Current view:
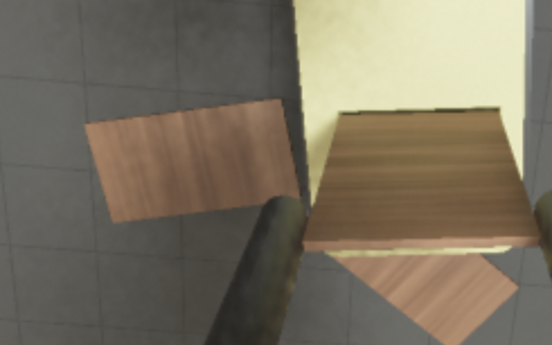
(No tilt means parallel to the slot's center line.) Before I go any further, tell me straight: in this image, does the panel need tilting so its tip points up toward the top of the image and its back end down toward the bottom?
No
